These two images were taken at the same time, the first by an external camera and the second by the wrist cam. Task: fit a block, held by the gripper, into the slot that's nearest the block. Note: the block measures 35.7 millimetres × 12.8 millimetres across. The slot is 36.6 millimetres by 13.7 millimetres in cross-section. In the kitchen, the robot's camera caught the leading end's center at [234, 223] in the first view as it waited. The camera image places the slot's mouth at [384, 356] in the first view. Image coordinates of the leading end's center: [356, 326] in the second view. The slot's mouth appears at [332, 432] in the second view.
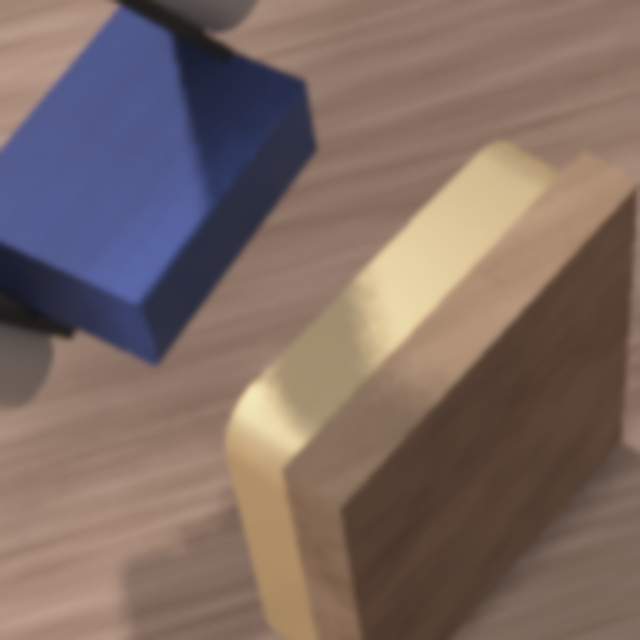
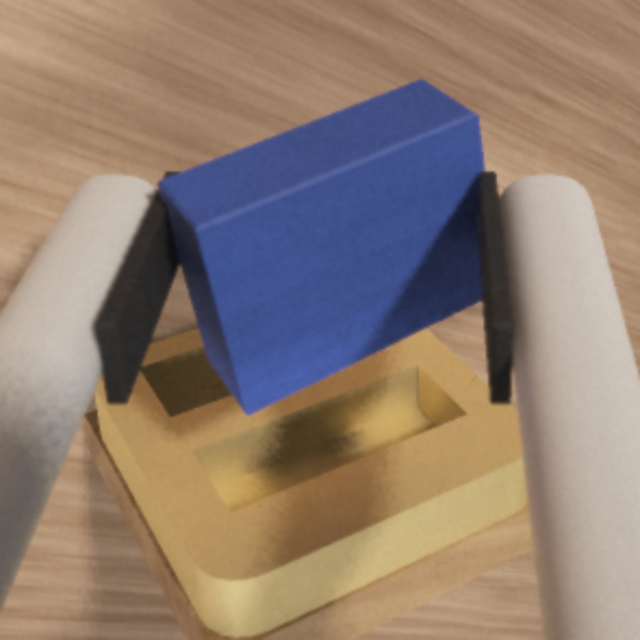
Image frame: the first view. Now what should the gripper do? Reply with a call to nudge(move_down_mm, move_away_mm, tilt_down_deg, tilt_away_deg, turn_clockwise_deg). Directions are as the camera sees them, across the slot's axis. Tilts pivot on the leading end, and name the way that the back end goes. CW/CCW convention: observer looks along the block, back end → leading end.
nudge(3.6, 6.7, -8, 4, -1)
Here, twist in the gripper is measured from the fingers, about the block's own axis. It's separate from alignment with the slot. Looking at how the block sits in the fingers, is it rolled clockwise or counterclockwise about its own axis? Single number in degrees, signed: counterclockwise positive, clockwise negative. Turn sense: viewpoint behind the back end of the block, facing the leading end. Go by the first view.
31.0
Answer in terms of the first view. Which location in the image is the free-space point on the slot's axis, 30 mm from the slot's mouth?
[191, 232]
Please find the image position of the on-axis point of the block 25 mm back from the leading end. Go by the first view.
[58, 145]
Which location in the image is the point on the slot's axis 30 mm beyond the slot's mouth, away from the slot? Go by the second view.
[324, 247]
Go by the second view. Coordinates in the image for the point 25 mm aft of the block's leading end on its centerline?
[322, 160]
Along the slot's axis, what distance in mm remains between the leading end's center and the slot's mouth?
22.1 mm
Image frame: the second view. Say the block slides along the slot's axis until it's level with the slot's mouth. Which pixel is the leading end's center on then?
[360, 463]
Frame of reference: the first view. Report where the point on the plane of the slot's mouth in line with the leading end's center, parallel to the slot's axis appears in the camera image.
[382, 316]
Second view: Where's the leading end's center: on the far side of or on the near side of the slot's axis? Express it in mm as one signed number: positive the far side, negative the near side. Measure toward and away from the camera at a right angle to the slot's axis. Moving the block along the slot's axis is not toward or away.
-6.7
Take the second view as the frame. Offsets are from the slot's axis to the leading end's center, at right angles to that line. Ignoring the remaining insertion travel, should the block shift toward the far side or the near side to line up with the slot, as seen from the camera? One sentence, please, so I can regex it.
It should shift toward the far side.
